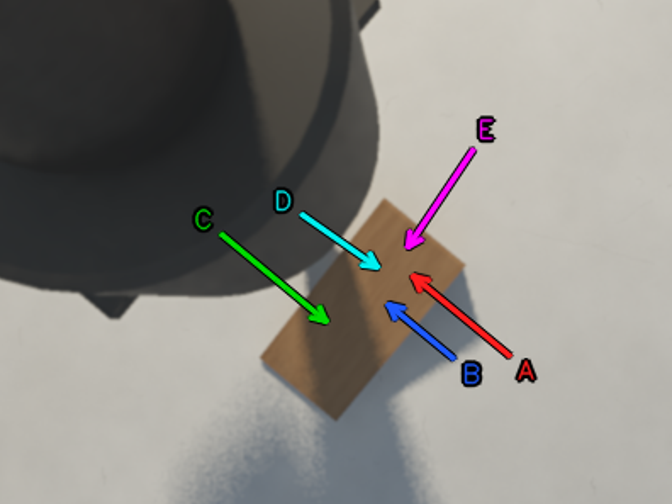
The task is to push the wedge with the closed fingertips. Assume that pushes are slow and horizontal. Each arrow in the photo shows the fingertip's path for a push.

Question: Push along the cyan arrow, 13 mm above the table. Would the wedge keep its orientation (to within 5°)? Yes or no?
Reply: No
